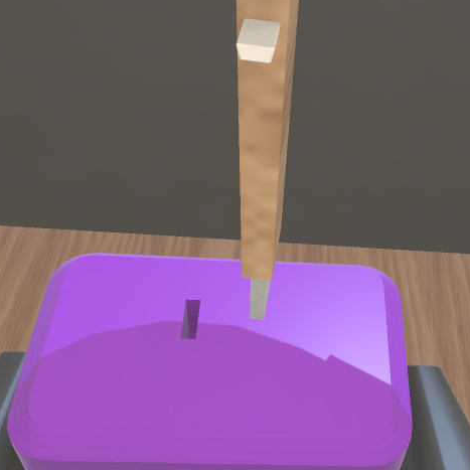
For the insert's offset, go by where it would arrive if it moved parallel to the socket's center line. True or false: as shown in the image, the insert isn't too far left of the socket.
True
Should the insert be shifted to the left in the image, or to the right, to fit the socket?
It should be shifted to the left.
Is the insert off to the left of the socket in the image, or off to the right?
It's off to the right.
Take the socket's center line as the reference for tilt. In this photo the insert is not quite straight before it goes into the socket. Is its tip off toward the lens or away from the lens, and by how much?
Toward the lens, 3°
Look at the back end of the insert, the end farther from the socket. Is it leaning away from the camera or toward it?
Away
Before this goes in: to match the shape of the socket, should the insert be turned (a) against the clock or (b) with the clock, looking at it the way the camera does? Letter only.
a
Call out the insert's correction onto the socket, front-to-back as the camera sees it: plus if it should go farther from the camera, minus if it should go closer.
+6 mm
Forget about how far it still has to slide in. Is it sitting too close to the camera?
Yes
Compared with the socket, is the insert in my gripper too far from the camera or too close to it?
It's too close to the camera.
